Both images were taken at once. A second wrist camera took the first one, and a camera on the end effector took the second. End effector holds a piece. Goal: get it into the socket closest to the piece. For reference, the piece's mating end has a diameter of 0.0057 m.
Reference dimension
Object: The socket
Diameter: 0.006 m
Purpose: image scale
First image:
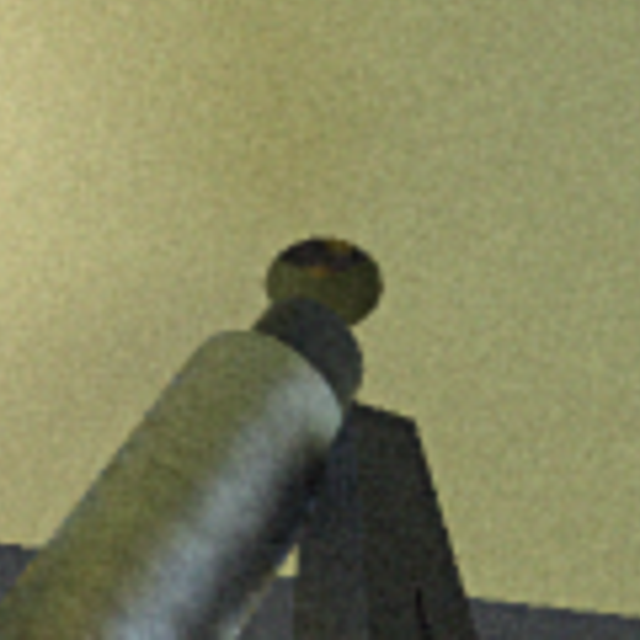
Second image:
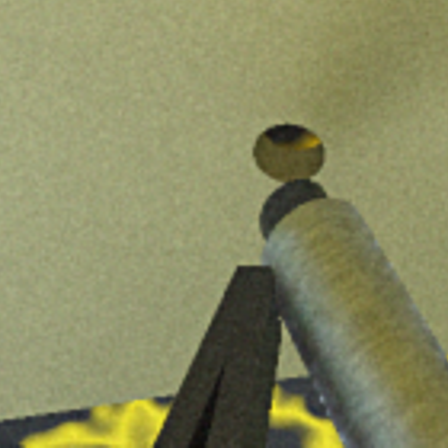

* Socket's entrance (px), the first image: (323, 285)
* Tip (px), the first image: (313, 348)
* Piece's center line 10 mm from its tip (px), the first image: (211, 491)
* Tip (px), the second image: (292, 210)
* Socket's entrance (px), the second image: (289, 153)
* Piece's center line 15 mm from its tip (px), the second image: (364, 342)
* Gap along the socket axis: 5.1 mm
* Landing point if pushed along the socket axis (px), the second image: (300, 162)
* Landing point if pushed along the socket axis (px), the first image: (313, 266)
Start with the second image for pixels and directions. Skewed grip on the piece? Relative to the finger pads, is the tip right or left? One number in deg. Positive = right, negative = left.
-27
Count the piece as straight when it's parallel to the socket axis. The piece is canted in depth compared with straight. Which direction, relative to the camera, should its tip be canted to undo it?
Toward the camera
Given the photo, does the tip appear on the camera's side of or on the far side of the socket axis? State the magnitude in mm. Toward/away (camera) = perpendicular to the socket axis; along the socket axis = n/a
0.8 mm to the far side
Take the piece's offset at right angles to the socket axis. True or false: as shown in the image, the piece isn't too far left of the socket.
True
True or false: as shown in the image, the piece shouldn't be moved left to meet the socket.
False
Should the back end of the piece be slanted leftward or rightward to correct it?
It should be slanted leftward.
